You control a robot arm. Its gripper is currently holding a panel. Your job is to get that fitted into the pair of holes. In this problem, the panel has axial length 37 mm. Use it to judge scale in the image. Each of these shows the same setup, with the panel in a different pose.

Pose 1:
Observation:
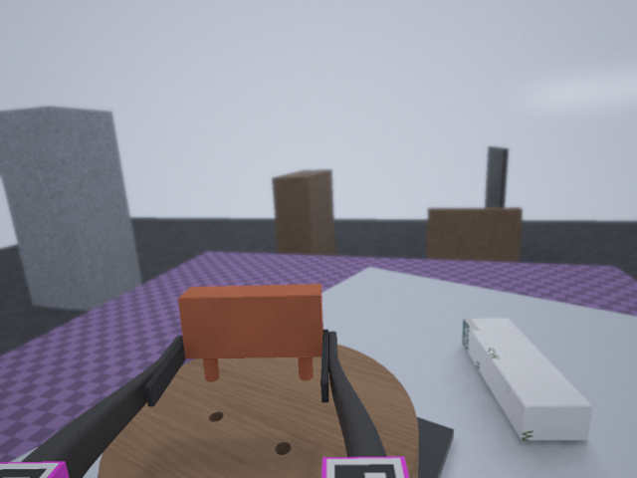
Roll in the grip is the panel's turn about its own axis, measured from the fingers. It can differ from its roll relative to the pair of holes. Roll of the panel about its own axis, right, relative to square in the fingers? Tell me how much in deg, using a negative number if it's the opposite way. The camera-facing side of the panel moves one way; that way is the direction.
0
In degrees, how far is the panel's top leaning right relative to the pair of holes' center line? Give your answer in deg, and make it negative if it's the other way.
1

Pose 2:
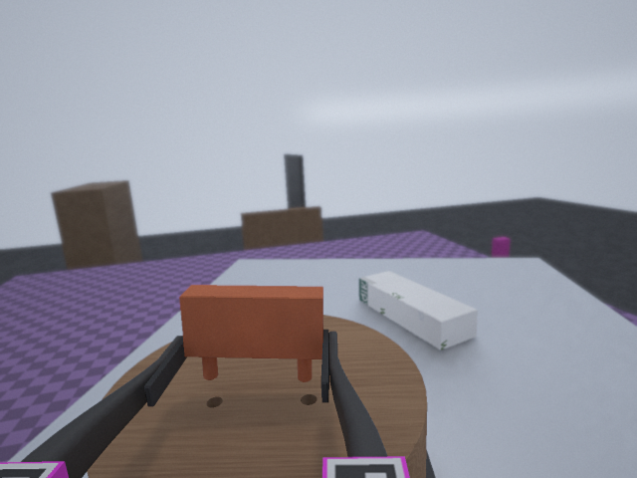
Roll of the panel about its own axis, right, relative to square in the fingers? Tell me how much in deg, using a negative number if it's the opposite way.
0
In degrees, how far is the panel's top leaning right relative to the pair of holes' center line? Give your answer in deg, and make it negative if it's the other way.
3

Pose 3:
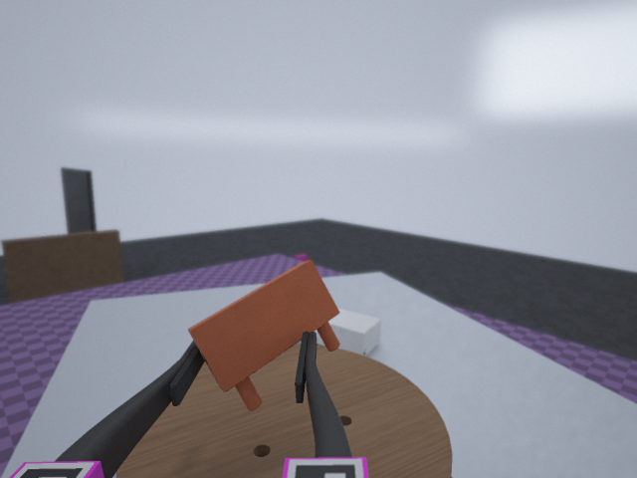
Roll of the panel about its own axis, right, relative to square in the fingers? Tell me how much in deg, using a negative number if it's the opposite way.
29
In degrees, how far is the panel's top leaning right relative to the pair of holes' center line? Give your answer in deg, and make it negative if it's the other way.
-30

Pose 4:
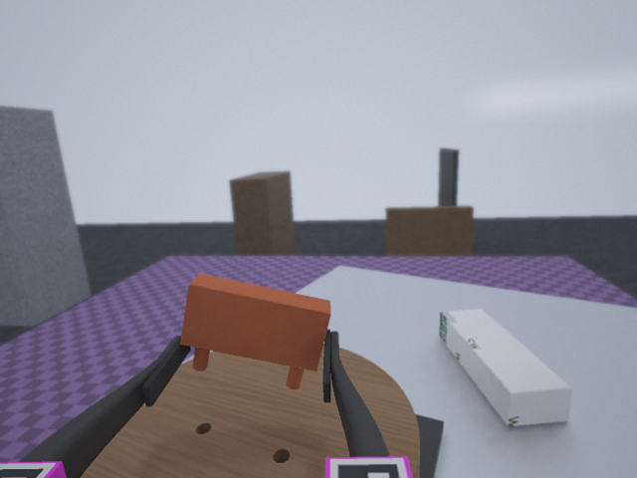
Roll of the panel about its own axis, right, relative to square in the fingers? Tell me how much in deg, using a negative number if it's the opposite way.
2
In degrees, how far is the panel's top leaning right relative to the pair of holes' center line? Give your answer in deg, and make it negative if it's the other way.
15

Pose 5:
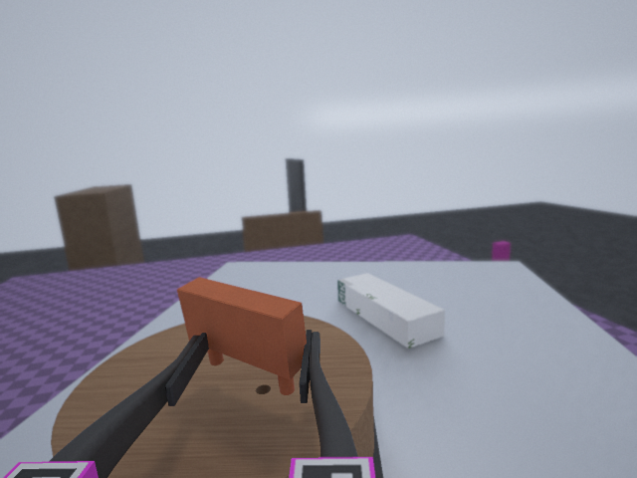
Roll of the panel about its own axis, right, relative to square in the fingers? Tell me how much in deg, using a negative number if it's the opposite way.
-30
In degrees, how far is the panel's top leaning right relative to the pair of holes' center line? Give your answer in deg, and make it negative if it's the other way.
-4
